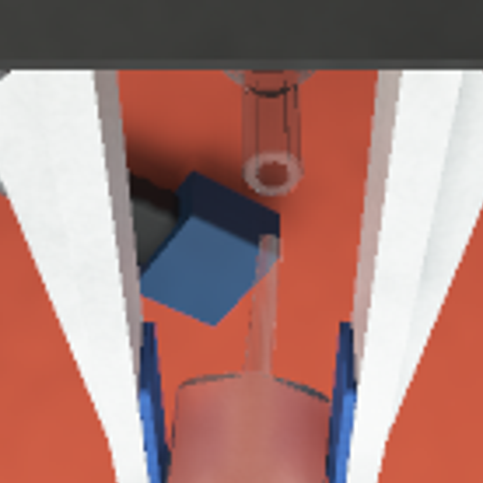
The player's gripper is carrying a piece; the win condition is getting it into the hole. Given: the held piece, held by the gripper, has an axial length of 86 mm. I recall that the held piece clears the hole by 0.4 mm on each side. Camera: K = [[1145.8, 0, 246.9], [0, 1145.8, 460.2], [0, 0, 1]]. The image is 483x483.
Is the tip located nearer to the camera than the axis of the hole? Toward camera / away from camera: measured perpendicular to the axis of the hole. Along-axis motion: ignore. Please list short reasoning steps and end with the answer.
Tip at [271, 240], hole at [272, 174]
Gap along the axis ≈ 8.8 mm
Pushed straight in, it lands at [270, 192]
Its miss has a component of 18.0 px further from the camera
Scale that way ≈ 5.91 px/mm
Offset = 18.0 / 5.91 = 3.0 mm
Answer: no
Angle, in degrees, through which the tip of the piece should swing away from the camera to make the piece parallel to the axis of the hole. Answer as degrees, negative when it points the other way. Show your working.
If it were straight, the piece would be seen about 44° from end-on
It's seen about 64° from end-on
Its back end leans 64 - 44 = 20° further from the camera, so its tip points nearer to the camera
Answer: 20
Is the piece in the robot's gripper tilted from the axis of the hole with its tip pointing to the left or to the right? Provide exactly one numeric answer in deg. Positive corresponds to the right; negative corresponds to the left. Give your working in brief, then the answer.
Tip at [271, 240]
20 mm back along its center line: [255, 388]
If it were straight, that would be at [273, 360]
The difference has a component of 18.6 px to the left
At about 8.32 px/mm, that's 18.6 / 8.32 = 2.2 mm
Its back end leans asin(2.2 / 20) = 6° that way, so its tip points to the right
Answer: 6
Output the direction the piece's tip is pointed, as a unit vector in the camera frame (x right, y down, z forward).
[0.10, -0.96, 0.26]
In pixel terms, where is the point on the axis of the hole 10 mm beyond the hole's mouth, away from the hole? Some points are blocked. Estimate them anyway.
[273, 228]
